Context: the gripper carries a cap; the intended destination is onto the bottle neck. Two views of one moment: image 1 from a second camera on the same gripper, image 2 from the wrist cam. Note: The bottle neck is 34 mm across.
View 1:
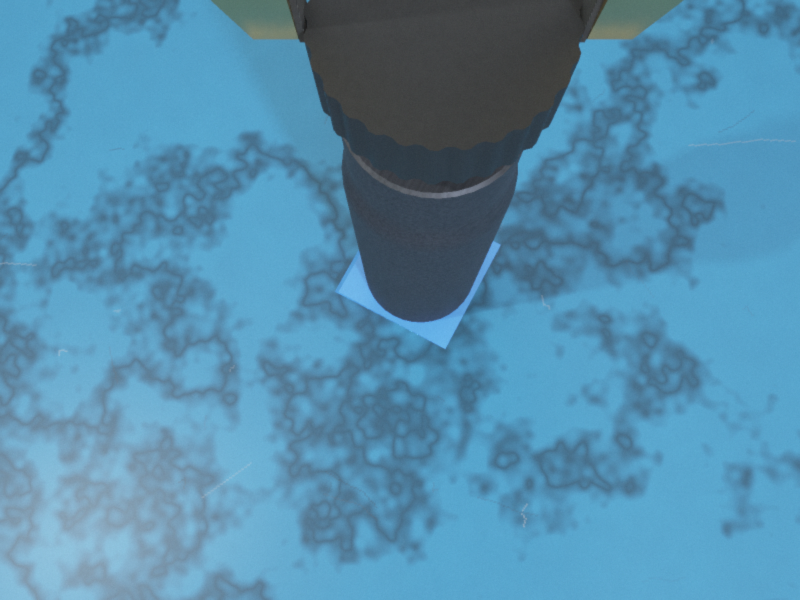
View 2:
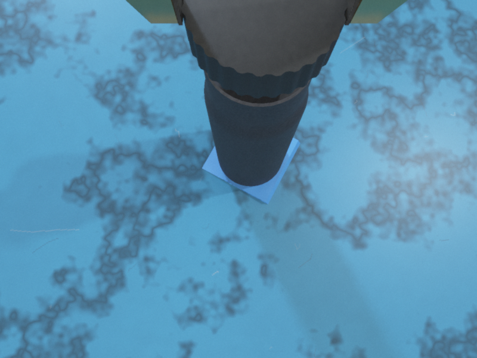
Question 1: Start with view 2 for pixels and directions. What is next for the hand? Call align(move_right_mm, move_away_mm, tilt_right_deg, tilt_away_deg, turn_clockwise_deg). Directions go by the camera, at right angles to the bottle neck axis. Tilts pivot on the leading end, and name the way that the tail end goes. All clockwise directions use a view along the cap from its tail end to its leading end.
align(0.1, 0.2, 0, 0, 0)
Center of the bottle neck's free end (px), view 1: (435, 102)
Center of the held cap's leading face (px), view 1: (439, 66)
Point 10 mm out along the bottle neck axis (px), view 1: (438, 71)
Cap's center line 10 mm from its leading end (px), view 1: (442, 27)
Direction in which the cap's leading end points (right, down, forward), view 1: [0.01, 0.19, 0.98]
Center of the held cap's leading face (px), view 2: (261, 28)
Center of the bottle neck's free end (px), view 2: (259, 50)
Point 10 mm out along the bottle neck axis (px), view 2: (261, 30)
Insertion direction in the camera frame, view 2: [0.00, 0.19, 0.98]
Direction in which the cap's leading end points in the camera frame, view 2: [-0.01, 0.19, 0.98]
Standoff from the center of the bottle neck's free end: 11 mm
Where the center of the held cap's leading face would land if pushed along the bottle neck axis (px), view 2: (259, 50)
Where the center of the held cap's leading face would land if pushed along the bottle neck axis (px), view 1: (436, 101)
